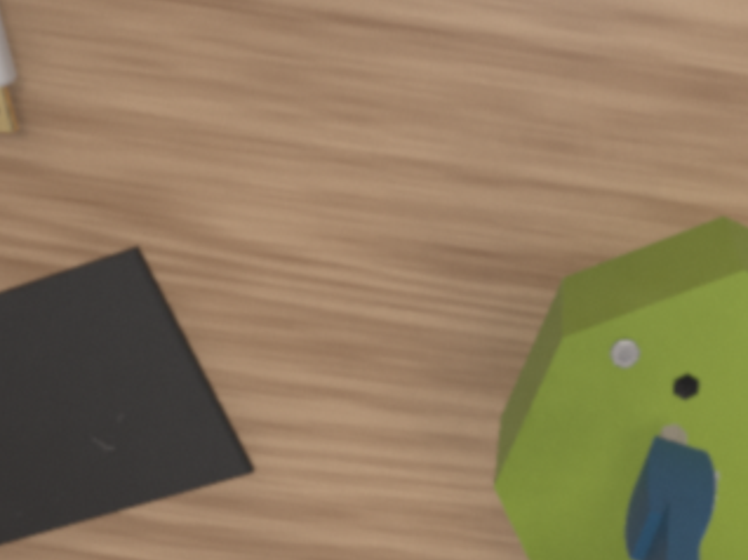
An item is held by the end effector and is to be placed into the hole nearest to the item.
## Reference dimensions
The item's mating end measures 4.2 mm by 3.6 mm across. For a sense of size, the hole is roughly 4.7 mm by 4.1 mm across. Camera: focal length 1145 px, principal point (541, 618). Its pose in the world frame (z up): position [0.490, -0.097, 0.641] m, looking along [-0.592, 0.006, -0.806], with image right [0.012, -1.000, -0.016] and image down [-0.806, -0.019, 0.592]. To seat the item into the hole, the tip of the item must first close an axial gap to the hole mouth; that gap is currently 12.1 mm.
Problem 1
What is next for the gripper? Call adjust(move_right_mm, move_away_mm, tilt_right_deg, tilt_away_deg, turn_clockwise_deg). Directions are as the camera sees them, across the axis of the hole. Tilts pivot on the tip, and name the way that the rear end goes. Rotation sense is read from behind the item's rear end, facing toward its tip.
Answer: adjust(3.3, -1.1, 5, 1, -16)
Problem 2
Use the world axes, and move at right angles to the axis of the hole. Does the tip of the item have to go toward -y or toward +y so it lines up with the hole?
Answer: -y
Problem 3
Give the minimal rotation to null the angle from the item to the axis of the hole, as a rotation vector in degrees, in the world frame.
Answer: [5, 0, 0]
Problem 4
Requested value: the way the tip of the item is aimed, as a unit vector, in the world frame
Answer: [0.00, -0.10, -1.00]
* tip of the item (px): (672, 433)
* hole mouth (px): (686, 386)
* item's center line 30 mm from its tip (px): (668, 541)
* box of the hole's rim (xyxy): [672, 373, 699, 400]
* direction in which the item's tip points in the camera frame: [0.11, -0.59, 0.80]
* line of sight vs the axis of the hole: 26°
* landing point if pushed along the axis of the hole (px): (666, 397)
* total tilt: 5°
